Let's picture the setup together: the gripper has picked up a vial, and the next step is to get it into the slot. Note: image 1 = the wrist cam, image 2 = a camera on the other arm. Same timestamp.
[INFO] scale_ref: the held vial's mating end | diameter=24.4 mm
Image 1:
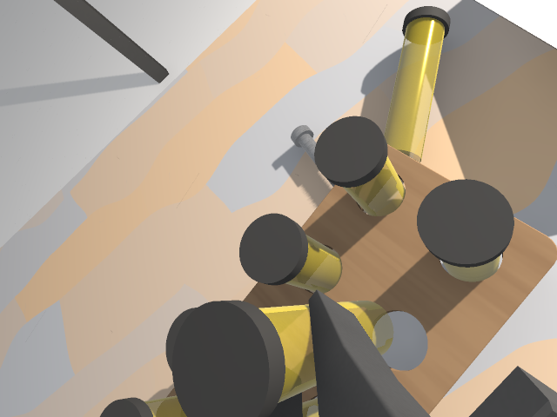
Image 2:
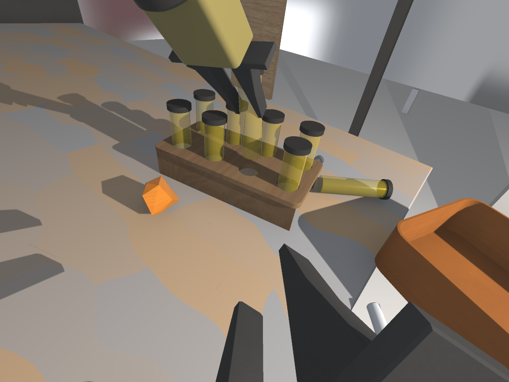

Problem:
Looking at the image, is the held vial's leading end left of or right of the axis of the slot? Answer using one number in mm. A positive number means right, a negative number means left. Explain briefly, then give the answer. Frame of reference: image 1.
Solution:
Leading end at (366, 328), slot at (397, 340)
Gap along the axis ≈ 14.0 mm
Pushed straight in, it lands at (374, 329)
Its miss has a component of 21.8 px left
Scale that way ≈ 2.17 px/mm
Offset = 21.8 / 2.17 = 10.0 mm
Answer: -10.0
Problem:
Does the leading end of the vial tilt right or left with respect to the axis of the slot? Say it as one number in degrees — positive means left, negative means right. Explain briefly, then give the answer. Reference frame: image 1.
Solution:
Leading end at (366, 328)
50 mm back along its center line: (314, 341)
If it were straight, that would be at (327, 324)
The difference has a component of 14.1 px left
At about 2.81 px/mm, that's 14.1 / 2.81 = 5.0 mm
Its tail end leans asin(5.0 / 50) = 6° that way, so its leading end points right
Answer: -6
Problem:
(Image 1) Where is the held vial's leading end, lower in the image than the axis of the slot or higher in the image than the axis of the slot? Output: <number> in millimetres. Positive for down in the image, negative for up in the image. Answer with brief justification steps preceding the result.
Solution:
Leading end at (366, 328), slot at (397, 340)
Gap along the axis ≈ 14.0 mm
Pushed straight in, it lands at (374, 329)
Its miss has a component of 10.8 px up in the image
Scale that way ≈ 2.29 px/mm
Offset = 10.8 / 2.29 = 4.7 mm
Answer: -4.7
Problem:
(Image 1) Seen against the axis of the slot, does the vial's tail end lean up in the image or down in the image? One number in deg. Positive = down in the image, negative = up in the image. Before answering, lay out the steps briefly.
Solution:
Leading end at (366, 328)
50 mm back along its center line: (314, 341)
If it were straight, that would be at (327, 324)
The difference has a component of 17.1 px down in the image
At about 3.18 px/mm, that's 17.1 / 3.18 = 5.4 mm
Its tail end leans asin(5.4 / 50) = 6° that way, so its leading end points up in the image
Answer: 6
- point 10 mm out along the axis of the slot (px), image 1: (392, 340)
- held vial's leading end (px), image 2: (251, 155)
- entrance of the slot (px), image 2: (249, 169)
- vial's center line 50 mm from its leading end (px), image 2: (250, 115)
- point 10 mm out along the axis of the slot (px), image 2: (250, 162)
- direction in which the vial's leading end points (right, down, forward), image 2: [0.02, 0.81, 0.58]
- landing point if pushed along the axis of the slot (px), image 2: (250, 164)
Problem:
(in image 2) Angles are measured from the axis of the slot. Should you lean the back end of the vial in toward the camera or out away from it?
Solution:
toward
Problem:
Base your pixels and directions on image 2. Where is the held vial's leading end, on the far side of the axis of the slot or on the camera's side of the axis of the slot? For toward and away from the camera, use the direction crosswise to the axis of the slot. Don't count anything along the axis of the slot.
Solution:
far side
